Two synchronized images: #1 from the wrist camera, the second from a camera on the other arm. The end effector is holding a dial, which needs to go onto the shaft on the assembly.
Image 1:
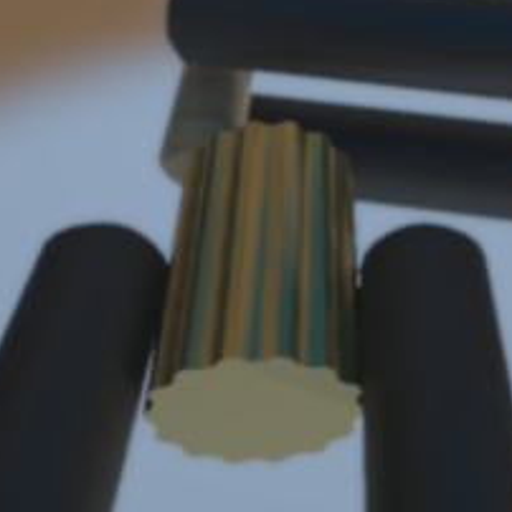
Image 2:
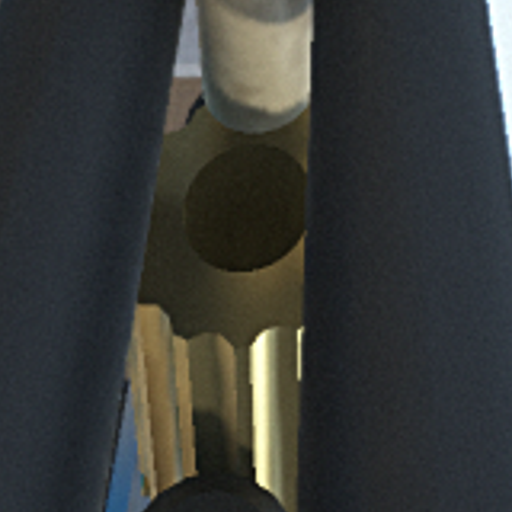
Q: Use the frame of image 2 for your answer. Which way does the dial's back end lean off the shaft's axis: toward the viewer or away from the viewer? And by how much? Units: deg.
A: 2.3° toward
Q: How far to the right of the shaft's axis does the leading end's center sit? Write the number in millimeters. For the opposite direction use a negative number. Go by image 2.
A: -1.3
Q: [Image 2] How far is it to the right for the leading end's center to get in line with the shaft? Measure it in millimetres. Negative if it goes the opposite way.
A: 1.3
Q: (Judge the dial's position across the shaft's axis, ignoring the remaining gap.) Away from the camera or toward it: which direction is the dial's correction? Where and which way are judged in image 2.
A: Away from the camera.
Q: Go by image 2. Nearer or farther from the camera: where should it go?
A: farther
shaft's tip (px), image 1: (196, 171)
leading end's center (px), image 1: (269, 179)
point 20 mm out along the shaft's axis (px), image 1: (156, 363)
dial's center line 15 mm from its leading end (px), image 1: (261, 316)
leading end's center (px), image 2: (248, 203)
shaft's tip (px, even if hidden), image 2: (260, 89)
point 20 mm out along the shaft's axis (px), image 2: (268, 261)
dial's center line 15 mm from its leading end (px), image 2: (253, 349)
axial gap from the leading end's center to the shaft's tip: 1.2 mm
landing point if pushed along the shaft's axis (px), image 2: (247, 192)
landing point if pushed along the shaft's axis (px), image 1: (270, 170)
